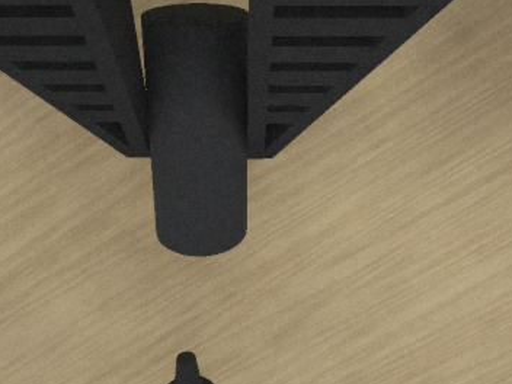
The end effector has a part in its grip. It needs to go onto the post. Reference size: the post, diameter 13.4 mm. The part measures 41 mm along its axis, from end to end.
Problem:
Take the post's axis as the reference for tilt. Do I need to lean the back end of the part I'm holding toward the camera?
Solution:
No.
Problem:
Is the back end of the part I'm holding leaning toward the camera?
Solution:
Yes.
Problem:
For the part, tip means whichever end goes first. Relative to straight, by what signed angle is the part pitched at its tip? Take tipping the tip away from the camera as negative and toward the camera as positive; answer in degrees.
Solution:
-6°
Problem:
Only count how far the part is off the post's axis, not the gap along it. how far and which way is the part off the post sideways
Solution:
4.9 mm right
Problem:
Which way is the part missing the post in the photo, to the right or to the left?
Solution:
It's missing it to the right.
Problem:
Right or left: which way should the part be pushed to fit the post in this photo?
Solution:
It should be pushed to the left.
